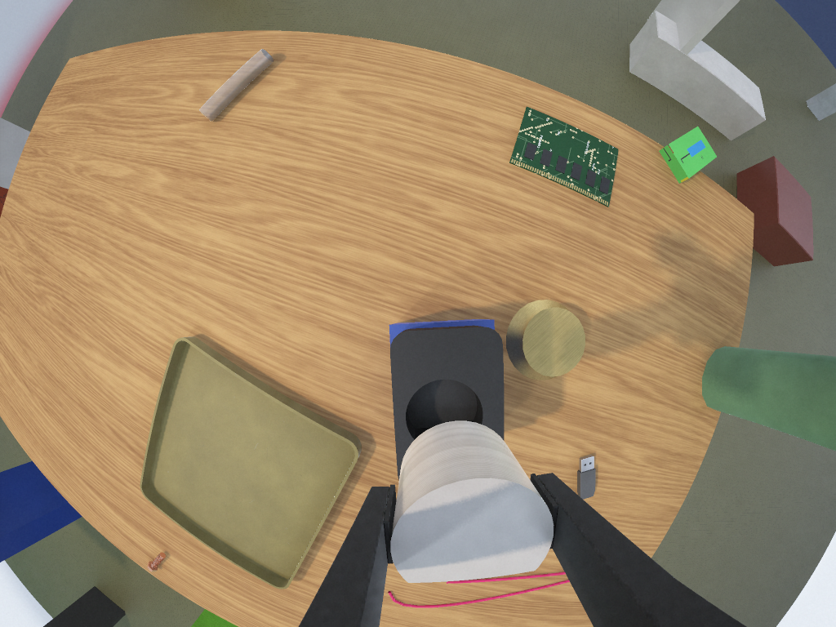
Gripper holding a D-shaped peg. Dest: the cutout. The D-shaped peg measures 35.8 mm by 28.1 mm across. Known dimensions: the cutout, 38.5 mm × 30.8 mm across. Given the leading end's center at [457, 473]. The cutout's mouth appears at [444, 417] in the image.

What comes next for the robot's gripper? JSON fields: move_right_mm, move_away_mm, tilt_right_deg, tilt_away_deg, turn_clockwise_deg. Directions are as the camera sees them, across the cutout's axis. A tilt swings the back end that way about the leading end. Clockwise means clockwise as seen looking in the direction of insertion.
{"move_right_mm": 0.0, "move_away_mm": 0.1, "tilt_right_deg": 0, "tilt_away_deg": 0, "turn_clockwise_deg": 0}
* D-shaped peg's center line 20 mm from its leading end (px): [464, 504]
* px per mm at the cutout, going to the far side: 1.9
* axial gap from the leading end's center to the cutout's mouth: 64 mm
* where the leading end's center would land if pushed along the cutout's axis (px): [444, 417]
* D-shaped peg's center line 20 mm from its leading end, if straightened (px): [464, 504]
